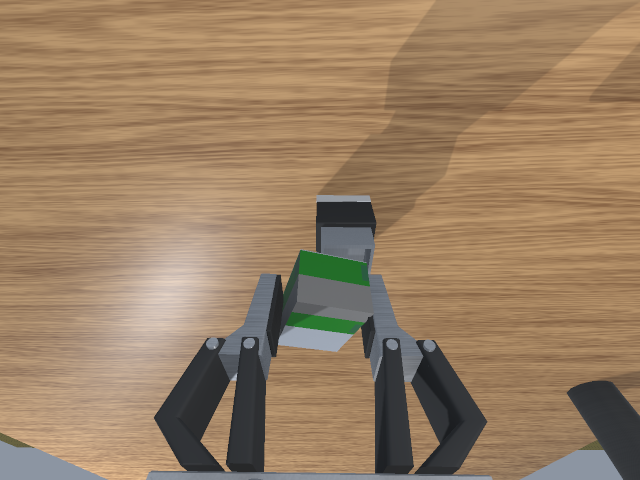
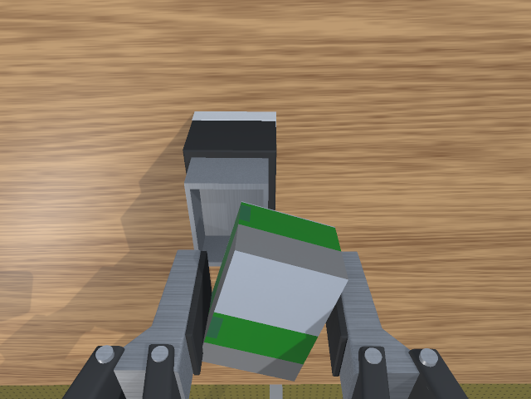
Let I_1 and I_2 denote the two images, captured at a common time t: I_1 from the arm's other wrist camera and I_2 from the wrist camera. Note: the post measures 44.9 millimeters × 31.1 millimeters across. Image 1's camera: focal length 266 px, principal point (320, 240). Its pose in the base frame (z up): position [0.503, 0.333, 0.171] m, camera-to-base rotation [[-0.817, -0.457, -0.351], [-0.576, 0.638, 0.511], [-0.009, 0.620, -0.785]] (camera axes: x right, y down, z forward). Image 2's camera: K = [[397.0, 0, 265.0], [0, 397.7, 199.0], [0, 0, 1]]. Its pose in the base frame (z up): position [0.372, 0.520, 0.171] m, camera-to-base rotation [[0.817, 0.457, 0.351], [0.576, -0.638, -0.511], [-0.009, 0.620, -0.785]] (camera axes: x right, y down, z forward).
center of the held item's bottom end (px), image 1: (320, 281)
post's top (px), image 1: (345, 272)
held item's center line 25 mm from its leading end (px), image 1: (320, 322)
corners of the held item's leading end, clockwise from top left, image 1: (300, 248), (366, 261), (335, 306), (281, 297)
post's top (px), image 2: (229, 228)
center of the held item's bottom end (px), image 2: (268, 265)
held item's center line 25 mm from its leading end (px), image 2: (267, 313)
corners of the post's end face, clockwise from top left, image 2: (183, 183), (268, 183), (267, 266), (196, 266)
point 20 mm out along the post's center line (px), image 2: (224, 265)
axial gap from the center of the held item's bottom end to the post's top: 13.7 mm
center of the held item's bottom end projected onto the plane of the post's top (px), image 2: (268, 241)
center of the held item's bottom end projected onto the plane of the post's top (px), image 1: (320, 264)
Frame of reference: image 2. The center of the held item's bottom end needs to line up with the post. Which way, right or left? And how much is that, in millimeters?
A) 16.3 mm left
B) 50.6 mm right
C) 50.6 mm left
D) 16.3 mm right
A
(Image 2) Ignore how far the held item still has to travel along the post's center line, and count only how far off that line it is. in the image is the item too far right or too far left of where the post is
too far right
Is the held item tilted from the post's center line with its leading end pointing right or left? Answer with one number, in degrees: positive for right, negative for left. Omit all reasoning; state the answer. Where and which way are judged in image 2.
1
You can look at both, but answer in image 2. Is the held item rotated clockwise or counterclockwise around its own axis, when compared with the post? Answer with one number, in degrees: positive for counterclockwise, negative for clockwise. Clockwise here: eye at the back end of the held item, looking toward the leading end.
-17
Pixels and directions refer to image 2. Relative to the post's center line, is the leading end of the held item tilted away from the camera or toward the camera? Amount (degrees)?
away, 9°
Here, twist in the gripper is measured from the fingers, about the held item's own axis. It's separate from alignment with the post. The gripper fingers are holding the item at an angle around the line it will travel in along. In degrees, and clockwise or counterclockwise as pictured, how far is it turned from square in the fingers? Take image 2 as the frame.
17 degrees, clockwise
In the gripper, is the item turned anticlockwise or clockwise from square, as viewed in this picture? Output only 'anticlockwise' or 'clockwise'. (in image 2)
clockwise
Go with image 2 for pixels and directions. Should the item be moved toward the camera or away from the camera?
toward the camera
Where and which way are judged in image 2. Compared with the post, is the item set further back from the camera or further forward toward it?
Further back
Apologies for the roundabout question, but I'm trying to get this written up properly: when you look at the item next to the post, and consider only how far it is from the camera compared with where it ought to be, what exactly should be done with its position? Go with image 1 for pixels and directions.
Move it farther from the camera
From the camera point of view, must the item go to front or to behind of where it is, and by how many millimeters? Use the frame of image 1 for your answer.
To behind, 7.7 mm
